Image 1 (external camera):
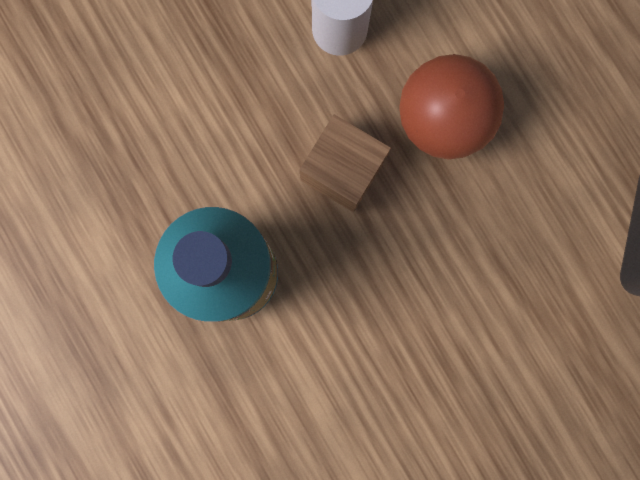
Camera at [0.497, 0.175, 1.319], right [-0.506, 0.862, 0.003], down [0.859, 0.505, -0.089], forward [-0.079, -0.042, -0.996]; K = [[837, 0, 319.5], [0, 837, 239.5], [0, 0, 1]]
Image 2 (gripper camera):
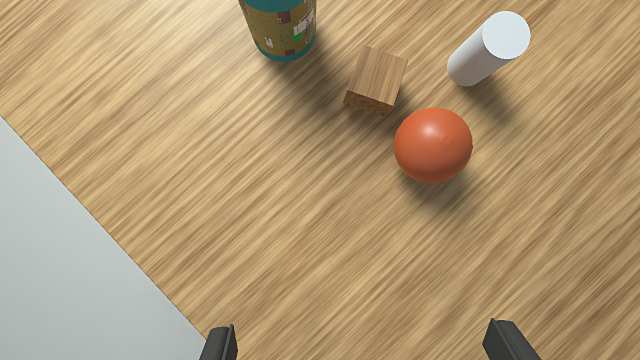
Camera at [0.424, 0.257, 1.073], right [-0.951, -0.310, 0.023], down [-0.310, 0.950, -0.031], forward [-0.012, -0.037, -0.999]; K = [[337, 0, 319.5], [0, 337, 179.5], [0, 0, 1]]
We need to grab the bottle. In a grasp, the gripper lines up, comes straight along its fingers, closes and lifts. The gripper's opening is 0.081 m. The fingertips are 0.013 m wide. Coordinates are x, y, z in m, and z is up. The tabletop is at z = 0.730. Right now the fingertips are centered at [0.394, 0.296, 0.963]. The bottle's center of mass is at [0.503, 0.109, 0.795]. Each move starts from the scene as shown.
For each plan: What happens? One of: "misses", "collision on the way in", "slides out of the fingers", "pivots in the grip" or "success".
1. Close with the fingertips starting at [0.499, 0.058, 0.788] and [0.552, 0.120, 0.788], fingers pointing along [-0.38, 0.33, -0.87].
slides out of the fingers
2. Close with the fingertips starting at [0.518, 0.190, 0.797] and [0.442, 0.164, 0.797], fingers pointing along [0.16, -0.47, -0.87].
misses
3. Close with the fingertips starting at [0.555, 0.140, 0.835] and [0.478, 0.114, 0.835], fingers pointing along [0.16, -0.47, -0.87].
collision on the way in
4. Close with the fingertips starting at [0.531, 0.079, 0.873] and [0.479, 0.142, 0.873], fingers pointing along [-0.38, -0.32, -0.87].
success
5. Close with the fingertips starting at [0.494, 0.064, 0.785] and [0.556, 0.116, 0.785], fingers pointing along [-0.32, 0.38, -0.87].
slides out of the fingers
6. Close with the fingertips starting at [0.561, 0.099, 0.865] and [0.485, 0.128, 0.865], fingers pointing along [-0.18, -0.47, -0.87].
slides out of the fingers
